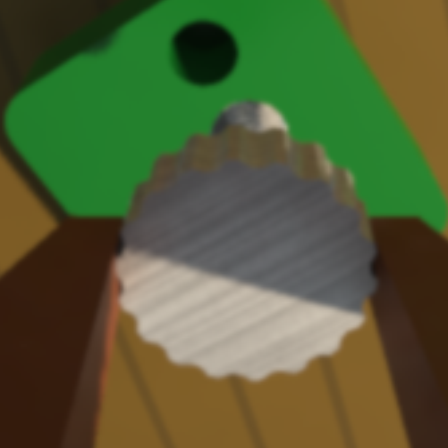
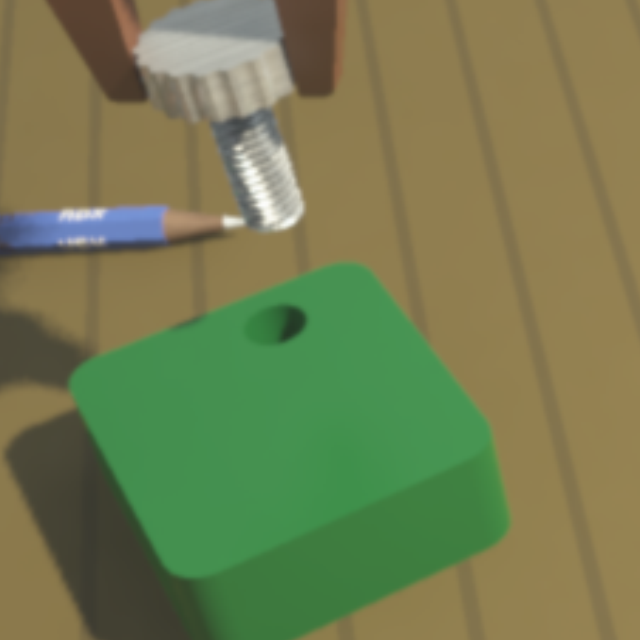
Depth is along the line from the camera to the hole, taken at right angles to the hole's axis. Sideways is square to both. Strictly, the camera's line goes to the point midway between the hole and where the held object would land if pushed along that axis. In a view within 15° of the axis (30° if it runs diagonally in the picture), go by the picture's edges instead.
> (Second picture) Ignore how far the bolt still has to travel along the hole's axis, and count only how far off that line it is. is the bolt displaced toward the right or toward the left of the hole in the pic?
toward the right
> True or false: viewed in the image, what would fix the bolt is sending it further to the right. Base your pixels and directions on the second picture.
False
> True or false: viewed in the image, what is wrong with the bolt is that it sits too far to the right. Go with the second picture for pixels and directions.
True
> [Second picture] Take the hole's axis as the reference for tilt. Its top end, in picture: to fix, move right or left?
right
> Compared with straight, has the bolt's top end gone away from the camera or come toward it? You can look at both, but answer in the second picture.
Away
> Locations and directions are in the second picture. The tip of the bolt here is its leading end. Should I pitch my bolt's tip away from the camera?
Yes.
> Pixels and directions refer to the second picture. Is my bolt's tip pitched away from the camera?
No.
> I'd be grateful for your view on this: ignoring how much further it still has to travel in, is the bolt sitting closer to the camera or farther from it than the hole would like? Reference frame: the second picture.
closer
